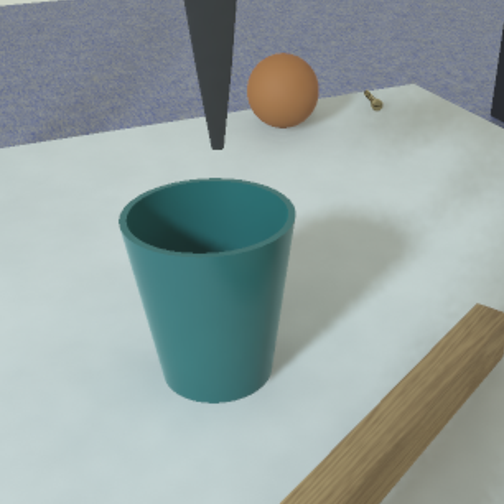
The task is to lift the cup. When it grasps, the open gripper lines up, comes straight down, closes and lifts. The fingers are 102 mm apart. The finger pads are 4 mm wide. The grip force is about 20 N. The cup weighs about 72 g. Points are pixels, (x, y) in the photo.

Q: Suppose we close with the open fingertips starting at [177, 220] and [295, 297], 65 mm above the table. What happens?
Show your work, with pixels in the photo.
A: Way in: clear.
The fingers overlap it by 28 mm from their tips.
Width at the pads: 81 mm
Once gripped, the pads press on it about 10° from head-on.
Weight: about 72 g
Center of mass: [213, 300], 14 mm horizontally from the middle of where it's gripped
The pads can hold that.
Answer: It's held firmly, and lifts cleanly.
